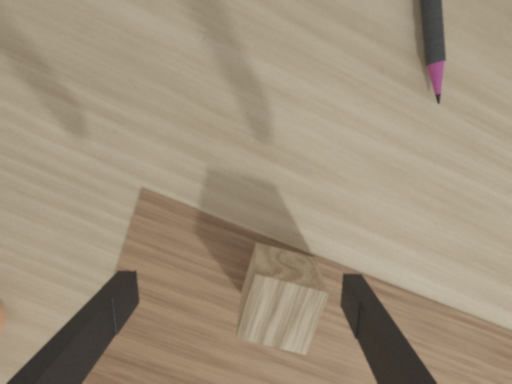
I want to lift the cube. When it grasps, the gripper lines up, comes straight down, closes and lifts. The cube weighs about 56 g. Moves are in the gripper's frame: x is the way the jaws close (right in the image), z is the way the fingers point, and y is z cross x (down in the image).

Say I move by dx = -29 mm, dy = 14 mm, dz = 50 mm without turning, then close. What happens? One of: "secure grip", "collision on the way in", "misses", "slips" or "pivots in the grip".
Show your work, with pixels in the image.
Open fingertips: [131, 263] and [278, 264]
Their height above the table: 12 mm
Way in: a finger hits the cube at [282, 306].
Answer: collision on the way in
